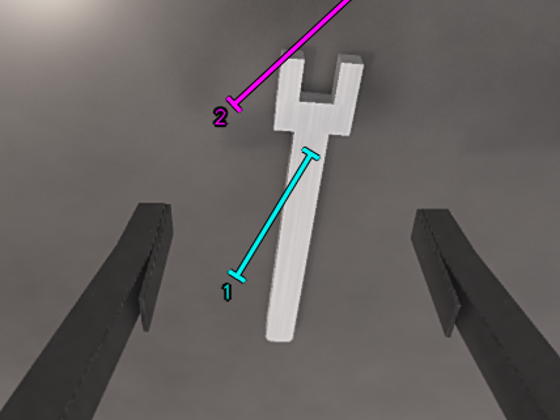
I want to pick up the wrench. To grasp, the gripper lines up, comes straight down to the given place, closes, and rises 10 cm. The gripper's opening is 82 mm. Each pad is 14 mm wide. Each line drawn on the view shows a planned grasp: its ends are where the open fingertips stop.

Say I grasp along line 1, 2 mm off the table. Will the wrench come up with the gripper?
No.
